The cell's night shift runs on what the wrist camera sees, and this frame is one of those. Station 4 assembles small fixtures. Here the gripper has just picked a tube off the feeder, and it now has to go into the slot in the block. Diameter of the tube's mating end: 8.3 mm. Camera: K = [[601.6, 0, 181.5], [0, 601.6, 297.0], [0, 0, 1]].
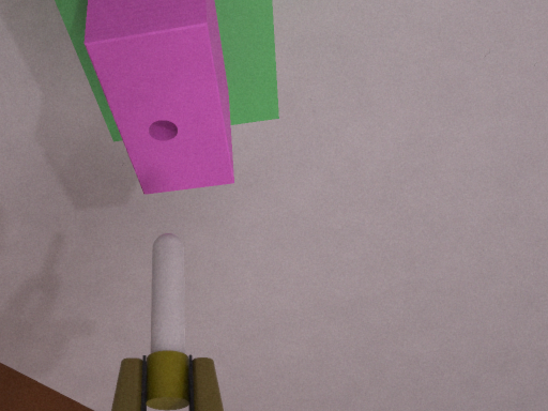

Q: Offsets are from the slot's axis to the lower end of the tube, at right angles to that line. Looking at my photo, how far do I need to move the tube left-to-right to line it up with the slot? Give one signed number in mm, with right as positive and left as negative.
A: -1 mm
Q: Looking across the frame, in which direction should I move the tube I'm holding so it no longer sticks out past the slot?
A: To the left.
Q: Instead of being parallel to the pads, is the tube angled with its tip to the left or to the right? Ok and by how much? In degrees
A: 0°
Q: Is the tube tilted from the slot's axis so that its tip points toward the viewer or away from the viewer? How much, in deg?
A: 0°
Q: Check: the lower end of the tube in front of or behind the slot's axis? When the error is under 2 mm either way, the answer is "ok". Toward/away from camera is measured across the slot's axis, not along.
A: In front
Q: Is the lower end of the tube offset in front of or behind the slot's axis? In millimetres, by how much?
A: 7 mm in front
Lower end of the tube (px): (168, 235)
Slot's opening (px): (163, 130)
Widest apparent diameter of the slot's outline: 29 px
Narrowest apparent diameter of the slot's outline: 21 px
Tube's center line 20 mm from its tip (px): (167, 303)
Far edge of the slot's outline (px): (163, 140)
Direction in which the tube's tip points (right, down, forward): [-0.01, -0.89, 0.46]
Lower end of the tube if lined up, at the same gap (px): (162, 249)
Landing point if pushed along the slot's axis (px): (167, 114)
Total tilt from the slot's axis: 0°
